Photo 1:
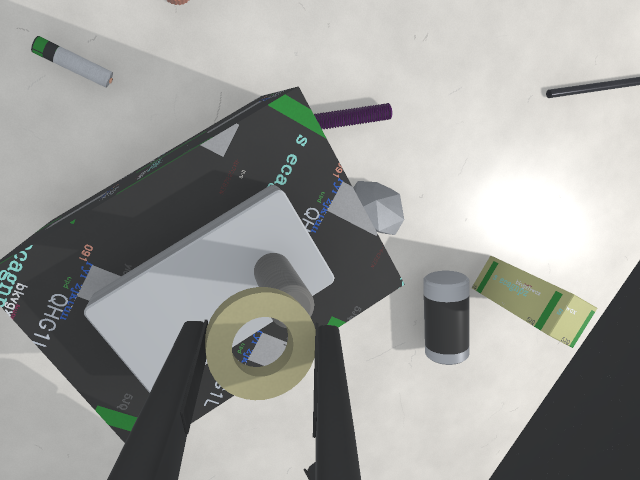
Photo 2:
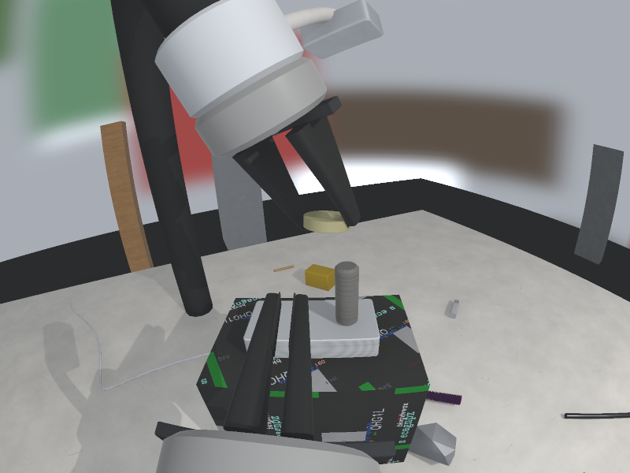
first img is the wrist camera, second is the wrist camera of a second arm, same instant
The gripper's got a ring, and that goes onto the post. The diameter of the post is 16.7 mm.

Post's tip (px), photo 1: (292, 308)
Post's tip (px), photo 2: (346, 265)
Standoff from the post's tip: 25.0 mm
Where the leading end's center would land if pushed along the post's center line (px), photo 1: (249, 307)
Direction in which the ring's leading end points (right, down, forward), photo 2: [-0.04, 0.95, 0.32]
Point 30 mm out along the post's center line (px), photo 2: (346, 223)
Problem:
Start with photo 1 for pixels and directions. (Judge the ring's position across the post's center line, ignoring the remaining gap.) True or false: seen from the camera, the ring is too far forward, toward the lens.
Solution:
True
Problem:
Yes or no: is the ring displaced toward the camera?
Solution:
Yes
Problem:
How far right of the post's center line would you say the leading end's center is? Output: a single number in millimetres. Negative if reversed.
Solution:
-13.8
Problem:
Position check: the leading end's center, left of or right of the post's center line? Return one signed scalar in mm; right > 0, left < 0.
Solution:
-13.8
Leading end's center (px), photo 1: (259, 338)
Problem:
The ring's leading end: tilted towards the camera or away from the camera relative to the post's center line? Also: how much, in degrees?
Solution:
5 degrees away
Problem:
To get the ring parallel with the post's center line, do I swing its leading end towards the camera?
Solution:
Yes
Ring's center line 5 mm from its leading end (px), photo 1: (261, 344)
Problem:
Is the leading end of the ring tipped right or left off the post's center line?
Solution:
Left
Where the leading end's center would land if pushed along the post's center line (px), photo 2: (328, 260)
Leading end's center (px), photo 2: (327, 226)
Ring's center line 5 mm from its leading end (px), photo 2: (327, 219)
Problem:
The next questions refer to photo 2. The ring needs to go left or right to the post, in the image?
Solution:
Right
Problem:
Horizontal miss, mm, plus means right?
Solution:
-12.5 mm
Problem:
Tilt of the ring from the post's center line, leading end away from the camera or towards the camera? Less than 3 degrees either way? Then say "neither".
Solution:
Towards
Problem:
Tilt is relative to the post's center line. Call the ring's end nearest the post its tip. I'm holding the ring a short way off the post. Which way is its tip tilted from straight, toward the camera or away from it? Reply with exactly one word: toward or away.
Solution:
toward
